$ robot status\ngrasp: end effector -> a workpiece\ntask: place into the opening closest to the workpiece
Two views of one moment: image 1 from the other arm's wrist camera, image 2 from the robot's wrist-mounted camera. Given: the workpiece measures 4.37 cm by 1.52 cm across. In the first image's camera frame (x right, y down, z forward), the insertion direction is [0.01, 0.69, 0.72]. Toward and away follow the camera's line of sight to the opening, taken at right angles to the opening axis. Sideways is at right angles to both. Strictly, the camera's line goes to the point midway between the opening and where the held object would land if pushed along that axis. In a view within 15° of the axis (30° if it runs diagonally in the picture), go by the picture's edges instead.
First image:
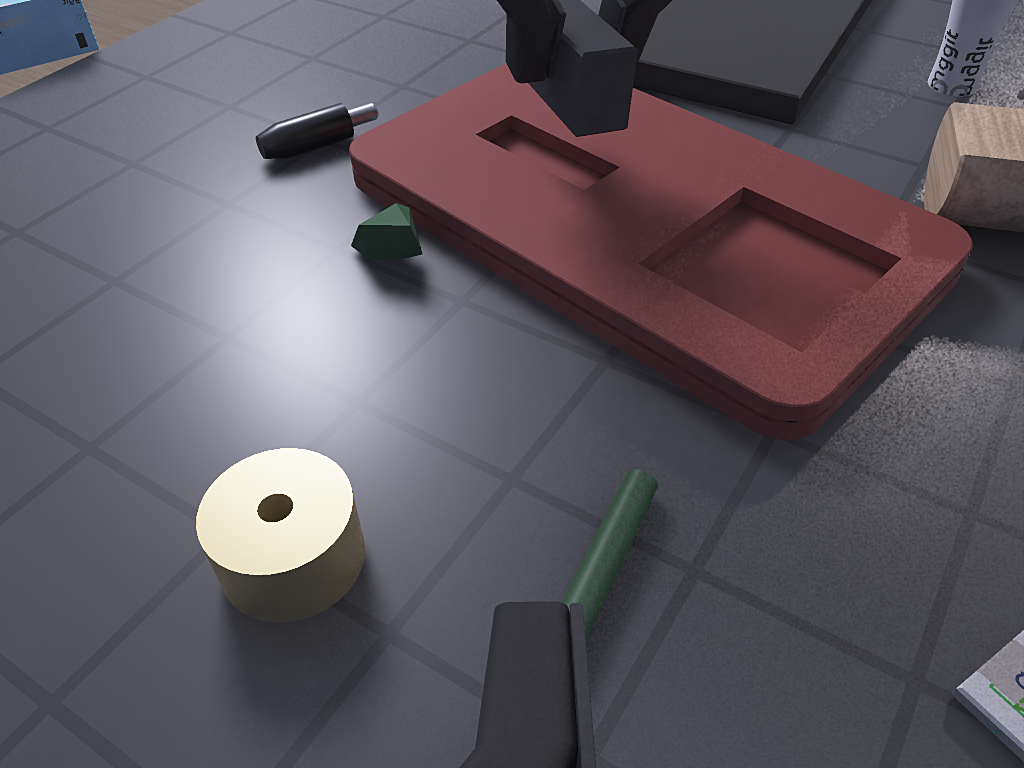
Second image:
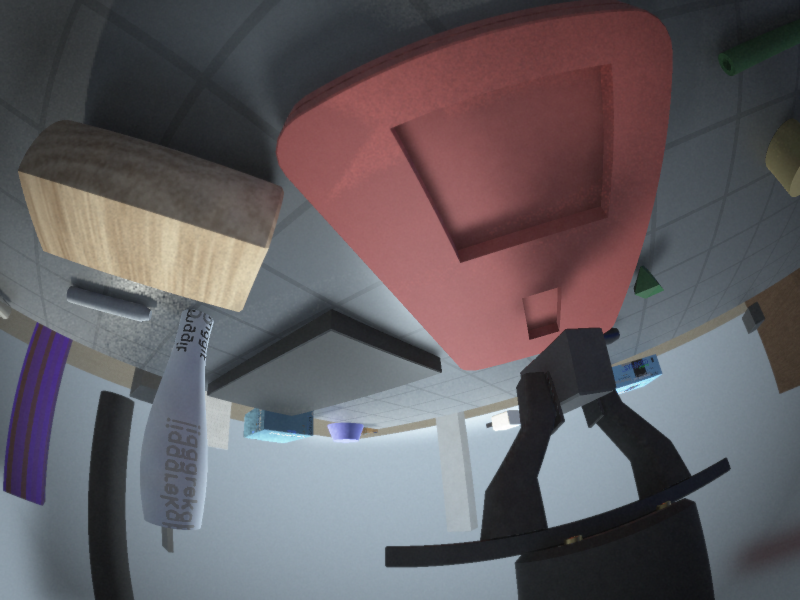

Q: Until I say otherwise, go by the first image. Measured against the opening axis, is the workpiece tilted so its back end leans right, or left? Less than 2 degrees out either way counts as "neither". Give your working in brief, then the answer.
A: Leading end at (568, 99)
20 mm back along its center line: (574, 27)
If it were straight, that would be at (570, 29)
The difference has a component of 3.3 px right
At about 3.79 px/mm, that's 3.3 / 3.79 = 0.9 mm
Its back end leans asin(0.9 / 20) = 3° that way, so its leading end points left
Answer: right
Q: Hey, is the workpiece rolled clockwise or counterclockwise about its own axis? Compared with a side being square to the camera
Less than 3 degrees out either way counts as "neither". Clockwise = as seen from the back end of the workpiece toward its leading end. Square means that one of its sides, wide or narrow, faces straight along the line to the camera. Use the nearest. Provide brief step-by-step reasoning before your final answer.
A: Across its leading end, its midline runs from (545, 102) to (590, 96)
Square to the camera, that would run from (544, 97) to (592, 101)
So it's rolled about 26° counterclockwise
Answer: counterclockwise
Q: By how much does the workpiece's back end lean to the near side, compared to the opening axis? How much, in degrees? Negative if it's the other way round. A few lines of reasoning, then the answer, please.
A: Leading end at (568, 99)
20 mm back along its center line: (574, 27)
If it were straight, that would be at (570, 29)
The difference has a component of 1.8 px to the far side
At about 1.65 px/mm, that's 1.8 / 1.65 = 1.1 mm
Its back end leans asin(1.1 / 20) = 3° that way, so its leading end points to the near side
Answer: -3
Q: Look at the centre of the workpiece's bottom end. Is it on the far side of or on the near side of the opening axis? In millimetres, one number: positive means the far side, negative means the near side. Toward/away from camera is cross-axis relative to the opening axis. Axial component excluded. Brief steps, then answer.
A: The first image: leading end at (568, 99), opening at (545, 150)
The second image: leading end at (556, 351), opening at (543, 317)
Let g be the gap along the axis, d the offset away from the first image's camera, and s the offset to the right in the first image
s ≈ 6.2 mm
In the first image it looks 13.8 mm out along the axis: 0.86 g + 0.52 d - 0.01 s = 13.8
In the second image it looks 0.8 mm across the axis (right is positive): -0.82 d - 0.58 s = 0.8
Solving: g = 19.4 mm, d = -5.4 mm
Answer: -5.4
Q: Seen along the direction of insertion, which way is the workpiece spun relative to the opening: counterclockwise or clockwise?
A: It's spun clockwise.
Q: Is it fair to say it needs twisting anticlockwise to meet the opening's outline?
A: Yes
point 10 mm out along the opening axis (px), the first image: (546, 120)
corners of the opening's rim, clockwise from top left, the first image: (475, 134), (511, 115), (620, 167), (584, 189)
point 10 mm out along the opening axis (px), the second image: (550, 337)
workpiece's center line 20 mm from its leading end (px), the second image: (565, 402)
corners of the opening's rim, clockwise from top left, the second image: (522, 298), (561, 286), (559, 331), (529, 340)
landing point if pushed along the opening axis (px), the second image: (543, 308)
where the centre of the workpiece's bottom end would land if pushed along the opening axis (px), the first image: (566, 160)
